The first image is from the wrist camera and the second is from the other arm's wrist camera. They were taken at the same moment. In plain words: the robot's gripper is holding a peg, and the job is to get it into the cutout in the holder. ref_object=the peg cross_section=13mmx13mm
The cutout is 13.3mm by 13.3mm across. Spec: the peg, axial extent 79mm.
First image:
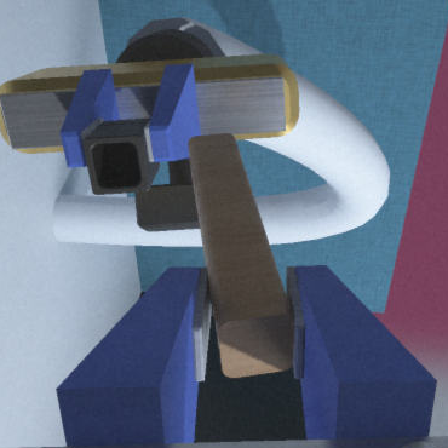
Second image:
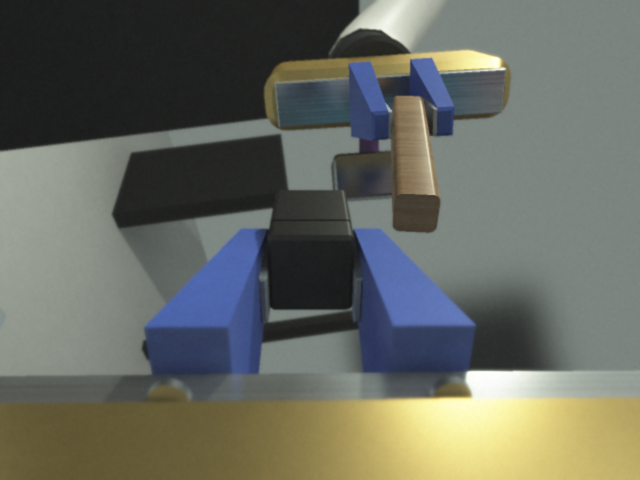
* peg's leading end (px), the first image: (213, 157)
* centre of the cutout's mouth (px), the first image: (116, 165)
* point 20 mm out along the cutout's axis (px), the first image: (102, 184)
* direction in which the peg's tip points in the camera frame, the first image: [-0.18, -0.59, 0.78]
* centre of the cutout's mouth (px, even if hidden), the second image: (310, 222)
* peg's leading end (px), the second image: (416, 213)
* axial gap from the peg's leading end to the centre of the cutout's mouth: 17.2 mm
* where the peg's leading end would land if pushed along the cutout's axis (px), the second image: (428, 238)
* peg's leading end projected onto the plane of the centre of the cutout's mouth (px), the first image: (215, 143)

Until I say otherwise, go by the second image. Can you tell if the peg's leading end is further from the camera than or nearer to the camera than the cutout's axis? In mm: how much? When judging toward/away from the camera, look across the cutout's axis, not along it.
further, 13.1 mm

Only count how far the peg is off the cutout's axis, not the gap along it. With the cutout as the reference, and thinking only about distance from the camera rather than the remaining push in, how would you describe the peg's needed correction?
Closer to the camera

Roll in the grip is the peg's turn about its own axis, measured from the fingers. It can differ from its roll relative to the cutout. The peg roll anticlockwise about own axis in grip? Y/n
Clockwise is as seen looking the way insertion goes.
yes

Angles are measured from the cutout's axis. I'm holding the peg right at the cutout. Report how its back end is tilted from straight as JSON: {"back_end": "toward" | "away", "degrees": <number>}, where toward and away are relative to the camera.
{"back_end": "toward", "degrees": 9}
